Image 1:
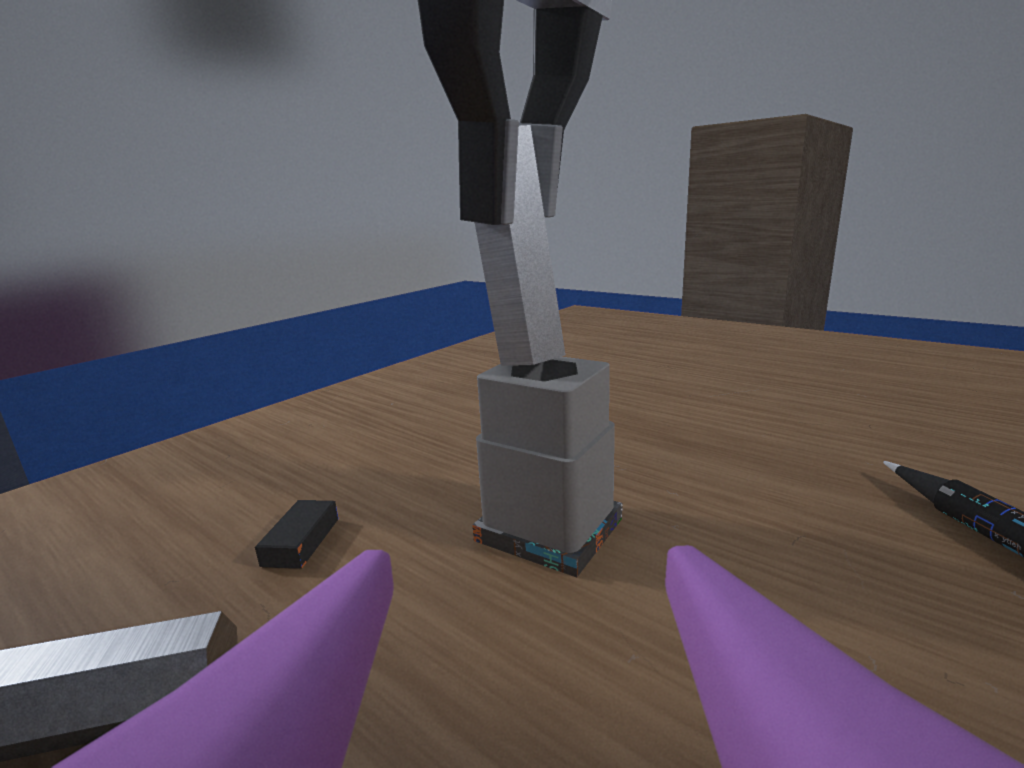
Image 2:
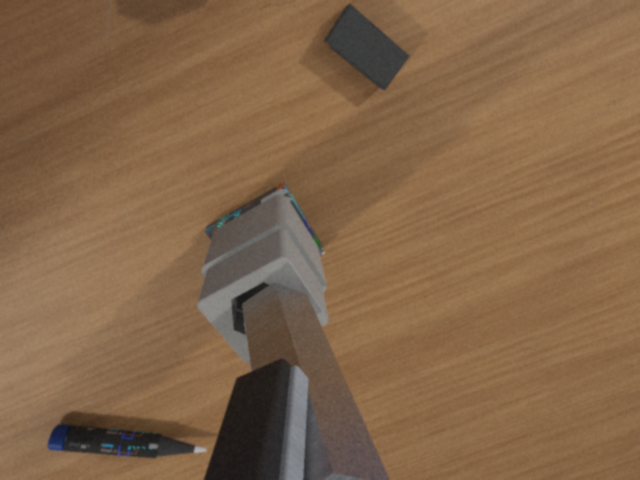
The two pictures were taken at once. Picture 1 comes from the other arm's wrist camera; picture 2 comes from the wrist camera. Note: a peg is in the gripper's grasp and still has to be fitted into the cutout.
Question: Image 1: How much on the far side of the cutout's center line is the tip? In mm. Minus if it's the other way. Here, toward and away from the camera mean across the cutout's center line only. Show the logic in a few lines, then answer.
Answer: Image 1: tip at (532, 356), cutout at (544, 369)
Image 2: tip at (276, 315), cutout at (264, 313)
Let g be the gap along the axis, d the offset away from image 1's camera, and s the offset to the right in image 1
s ≈ -3.8 mm
In image 1 it looks 4.5 mm out along the axis: 0.95 g + 0.31 d = 4.5
In image 2 it looks 4.0 mm across the axis (right is positive): 0.9 d - 0.44 s = 4.0
Solving: g = 3.9 mm, d = 2.6 mm
So: +2.6
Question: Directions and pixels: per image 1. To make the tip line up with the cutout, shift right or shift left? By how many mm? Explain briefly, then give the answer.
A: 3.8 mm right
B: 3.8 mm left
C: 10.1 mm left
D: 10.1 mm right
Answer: Tip at (532, 356), cutout at (544, 369)
Gap along the axis ≈ 3.9 mm
Pushed straight in, it lands at (533, 367)
Its miss has a component of 10.8 px left
Scale that way ≈ 2.86 px/mm
Offset = 10.8 / 2.86 = 3.8 mm
So: A
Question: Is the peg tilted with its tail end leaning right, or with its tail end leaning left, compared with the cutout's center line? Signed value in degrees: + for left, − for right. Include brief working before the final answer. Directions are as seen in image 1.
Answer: Tip at (532, 356)
30 mm back along its center line: (518, 270)
If it were straight, that would be at (529, 270)
The difference has a component of 11.2 px left
At about 2.99 px/mm, that's 11.2 / 2.99 = 3.7 mm
Its tail end leans asin(3.7 / 30) = 7° that way, so its tip points right
So: +7
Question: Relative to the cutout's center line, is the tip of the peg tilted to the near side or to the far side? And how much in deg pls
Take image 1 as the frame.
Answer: near side, 5°
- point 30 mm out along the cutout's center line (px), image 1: (541, 282)
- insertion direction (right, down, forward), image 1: [0.05, 0.94, 0.34]
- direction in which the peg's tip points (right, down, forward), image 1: [0.17, 0.95, 0.25]
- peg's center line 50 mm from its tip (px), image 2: (307, 427)
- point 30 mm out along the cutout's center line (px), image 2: (263, 375)
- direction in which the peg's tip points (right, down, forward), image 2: [-0.24, -0.36, 0.90]
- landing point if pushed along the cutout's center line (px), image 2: (276, 308)
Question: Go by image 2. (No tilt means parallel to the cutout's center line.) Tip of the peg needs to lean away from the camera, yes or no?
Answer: No
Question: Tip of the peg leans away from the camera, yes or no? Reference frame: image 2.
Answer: Yes
